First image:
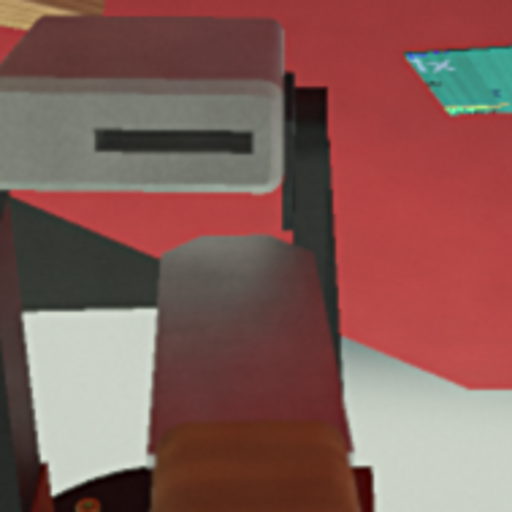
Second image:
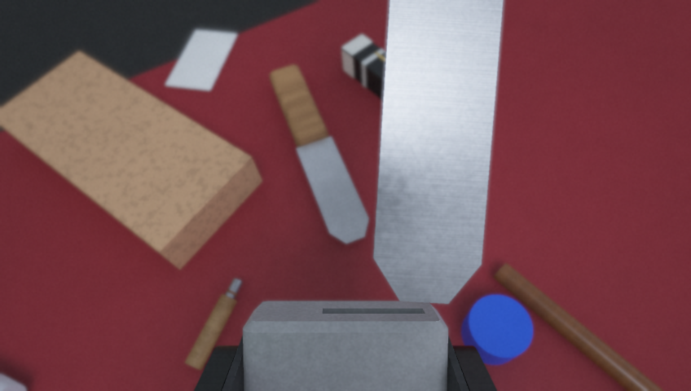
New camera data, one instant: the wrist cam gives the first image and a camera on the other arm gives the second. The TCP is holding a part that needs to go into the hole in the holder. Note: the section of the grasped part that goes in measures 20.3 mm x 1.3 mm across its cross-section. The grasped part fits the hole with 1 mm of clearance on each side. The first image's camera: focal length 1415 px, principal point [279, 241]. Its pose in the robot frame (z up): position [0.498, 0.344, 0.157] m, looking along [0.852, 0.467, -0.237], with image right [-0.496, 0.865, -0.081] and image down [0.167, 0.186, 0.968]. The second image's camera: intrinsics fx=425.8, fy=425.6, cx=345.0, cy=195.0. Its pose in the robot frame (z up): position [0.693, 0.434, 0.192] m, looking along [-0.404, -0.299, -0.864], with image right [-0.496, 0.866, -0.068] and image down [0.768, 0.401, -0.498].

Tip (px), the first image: [236, 237]
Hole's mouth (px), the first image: [174, 141]
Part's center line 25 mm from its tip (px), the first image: [240, 307]
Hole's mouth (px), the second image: [373, 310]
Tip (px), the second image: [423, 301]
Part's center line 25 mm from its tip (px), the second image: [433, 171]
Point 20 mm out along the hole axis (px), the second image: [373, 220]
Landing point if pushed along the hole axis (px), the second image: [423, 332]
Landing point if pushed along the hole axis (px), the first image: [237, 223]
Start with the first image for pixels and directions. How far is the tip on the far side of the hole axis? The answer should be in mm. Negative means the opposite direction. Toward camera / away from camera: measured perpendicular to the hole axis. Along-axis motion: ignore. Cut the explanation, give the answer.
10
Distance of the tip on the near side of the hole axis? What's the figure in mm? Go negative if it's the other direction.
-10
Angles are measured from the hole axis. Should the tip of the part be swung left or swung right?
It should be swung right.
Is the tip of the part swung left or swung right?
It's swung left.
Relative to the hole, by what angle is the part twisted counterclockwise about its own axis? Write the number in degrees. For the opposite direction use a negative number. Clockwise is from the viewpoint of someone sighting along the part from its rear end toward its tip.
0.0
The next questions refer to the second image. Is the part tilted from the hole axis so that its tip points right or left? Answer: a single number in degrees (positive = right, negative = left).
-3.3
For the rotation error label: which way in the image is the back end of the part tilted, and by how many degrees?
Right, 3.3°
